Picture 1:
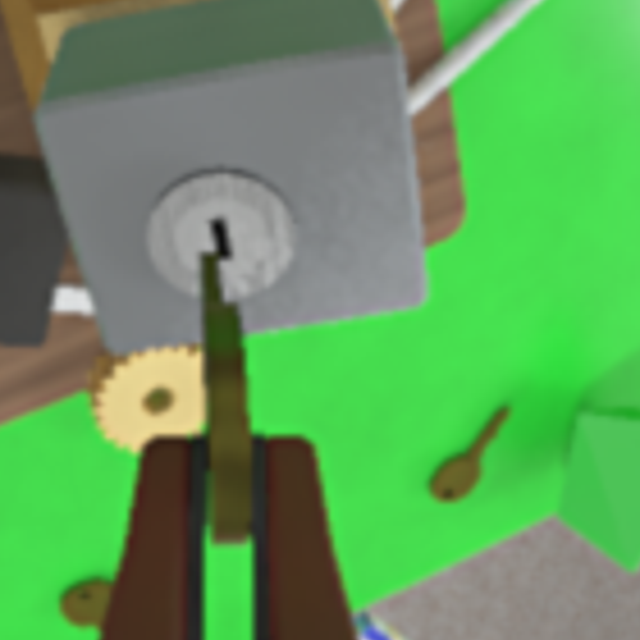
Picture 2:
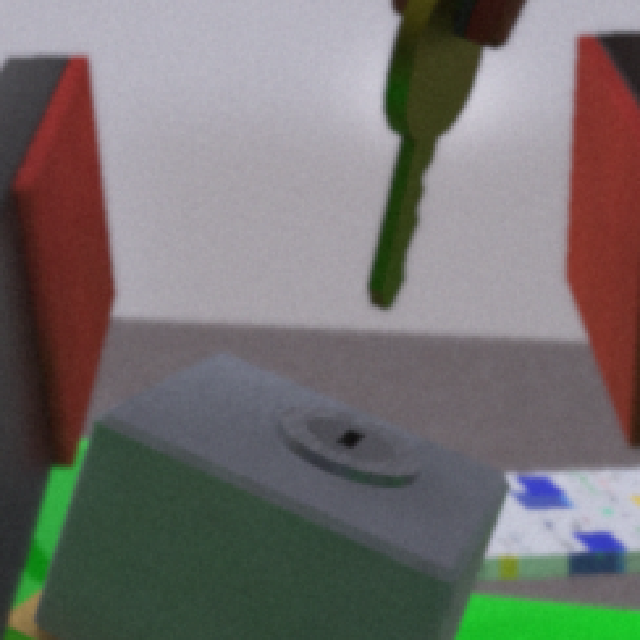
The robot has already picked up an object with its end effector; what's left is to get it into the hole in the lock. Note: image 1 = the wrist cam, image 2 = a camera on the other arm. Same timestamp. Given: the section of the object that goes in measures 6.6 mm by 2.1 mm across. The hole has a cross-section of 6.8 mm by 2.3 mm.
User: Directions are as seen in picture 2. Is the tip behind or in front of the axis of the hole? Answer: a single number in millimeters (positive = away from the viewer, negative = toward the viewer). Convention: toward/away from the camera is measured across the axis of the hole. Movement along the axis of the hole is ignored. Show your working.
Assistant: Picture 2: tip at (381, 306), hole at (350, 439)
Picture 1: tip at (207, 266), hole at (221, 239)
Let g be the gap along the axis, d the offset away from picture 2's camera, and s the offset to the right in picture 2
s ≈ -1.8 mm
In picture 2 it looks 16.5 mm out along the axis: 0.94 g + 0.33 d = 16.5
In picture 1 it looks 3.1 mm out along the axis: 0.53 g + 0.79 d + 0.29 s = 3.1
Solving: g = 20.9 mm, d = -9.4 mm
So: -9.4
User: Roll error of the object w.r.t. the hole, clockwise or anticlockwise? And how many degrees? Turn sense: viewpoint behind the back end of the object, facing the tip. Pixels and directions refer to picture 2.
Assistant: 10° clockwise
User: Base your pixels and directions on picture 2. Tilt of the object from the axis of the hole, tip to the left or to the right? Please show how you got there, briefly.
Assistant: Tip at (381, 306)
30 mm back along its center line: (434, 73)
If it were straight, that would be at (459, 76)
The difference has a component of 23.9 px to the left
At about 8.38 px/mm, that's 23.9 / 8.38 = 2.9 mm
Its back end leans asin(2.9 / 30) = 6° that way, so its tip points to the right
So: Right
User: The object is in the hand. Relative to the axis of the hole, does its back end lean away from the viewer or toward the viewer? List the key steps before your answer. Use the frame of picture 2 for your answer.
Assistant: If it were straight, the object would be seen about 77° from end-on
It's seen about 70° from end-on
Its back end leans 77 - 70 = 7° toward the viewer, so its tip points away from the viewer
So: Toward
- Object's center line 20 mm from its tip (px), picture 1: (217, 354)
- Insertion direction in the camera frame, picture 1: [-0.02, -0.56, 0.83]
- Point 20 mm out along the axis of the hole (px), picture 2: (397, 300)
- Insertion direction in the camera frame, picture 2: [-0.30, 0.94, 0.14]
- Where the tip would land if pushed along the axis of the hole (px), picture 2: (329, 457)
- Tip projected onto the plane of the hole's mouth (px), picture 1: (207, 178)
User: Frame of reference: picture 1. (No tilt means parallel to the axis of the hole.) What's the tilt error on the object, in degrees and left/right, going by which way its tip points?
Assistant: 3° left
